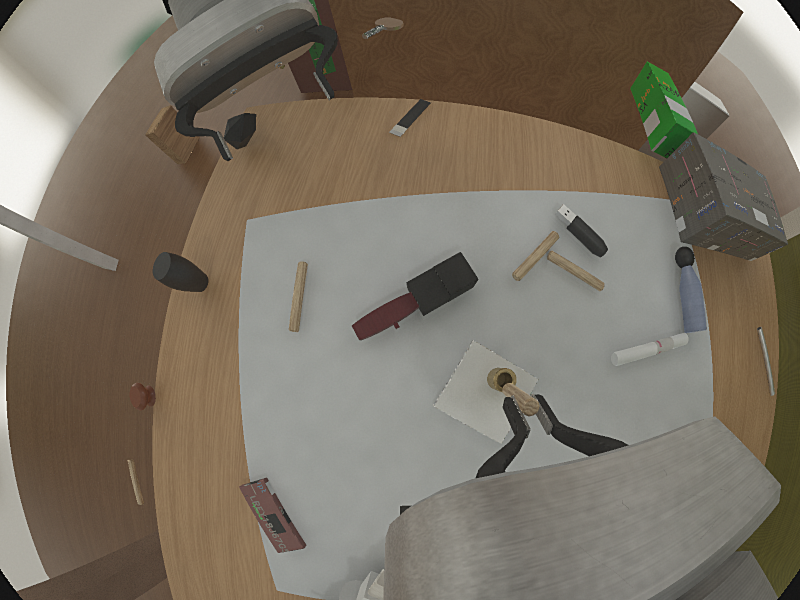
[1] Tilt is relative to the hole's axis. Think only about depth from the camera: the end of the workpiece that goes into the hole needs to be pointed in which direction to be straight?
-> Toward the camera
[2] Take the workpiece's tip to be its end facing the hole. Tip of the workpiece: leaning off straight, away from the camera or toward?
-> Away
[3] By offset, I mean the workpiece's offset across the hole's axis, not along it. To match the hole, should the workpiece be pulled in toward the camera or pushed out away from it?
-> Pulled in
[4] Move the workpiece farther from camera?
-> No
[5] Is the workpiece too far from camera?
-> Yes
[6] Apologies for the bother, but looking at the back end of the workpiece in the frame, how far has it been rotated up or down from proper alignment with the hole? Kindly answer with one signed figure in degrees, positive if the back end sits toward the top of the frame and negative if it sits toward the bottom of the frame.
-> -5°
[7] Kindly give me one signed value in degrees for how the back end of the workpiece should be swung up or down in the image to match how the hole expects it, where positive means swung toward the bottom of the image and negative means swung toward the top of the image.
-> -5°
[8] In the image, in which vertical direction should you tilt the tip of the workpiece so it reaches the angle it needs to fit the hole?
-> Down
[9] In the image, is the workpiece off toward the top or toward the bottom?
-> Bottom
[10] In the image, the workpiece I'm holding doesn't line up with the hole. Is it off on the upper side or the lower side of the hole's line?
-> lower
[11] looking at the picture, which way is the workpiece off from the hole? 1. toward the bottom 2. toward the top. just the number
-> 1
